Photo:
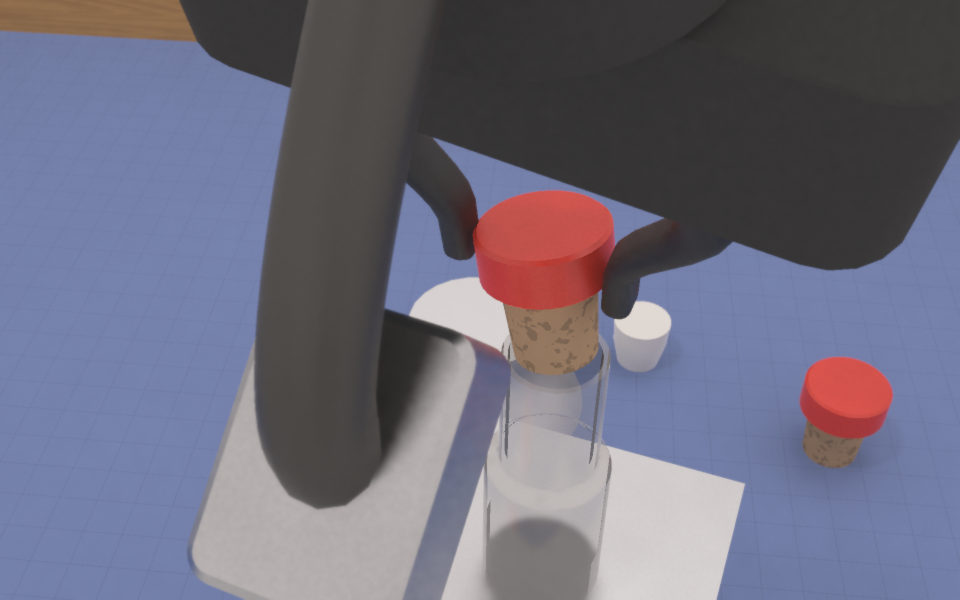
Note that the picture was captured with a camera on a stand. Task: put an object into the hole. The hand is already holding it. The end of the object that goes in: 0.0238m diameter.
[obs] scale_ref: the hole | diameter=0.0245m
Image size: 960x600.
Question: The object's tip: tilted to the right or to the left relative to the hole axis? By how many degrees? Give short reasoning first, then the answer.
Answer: Tip at (556, 348)
30 mm back along its center line: (545, 249)
If it were straight, that would be at (562, 256)
The difference has a component of 18.5 px to the left
At about 4.22 px/mm, that's 18.5 / 4.22 = 4.4 mm
Its top leans asin(4.4 / 30) = 8° that way, so its tip points to the right
Final answer: 8° right
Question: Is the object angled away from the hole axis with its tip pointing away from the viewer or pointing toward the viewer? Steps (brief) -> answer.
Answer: Tip at (556, 348)
30 mm back along its center line: (545, 249)
If it were straight, that would be at (562, 256)
The difference has a component of 7.8 px away from the viewer
At about 2.65 px/mm, that's 7.8 / 2.65 = 2.9 mm
Its top leans asin(2.9 / 30) = 6° that way, so its tip points toward the viewer
Final answer: toward
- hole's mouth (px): (555, 354)
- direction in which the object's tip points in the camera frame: [0.13, 0.81, 0.57]
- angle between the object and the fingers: 29°
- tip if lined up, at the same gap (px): (556, 348)
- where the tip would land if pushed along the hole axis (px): (555, 354)
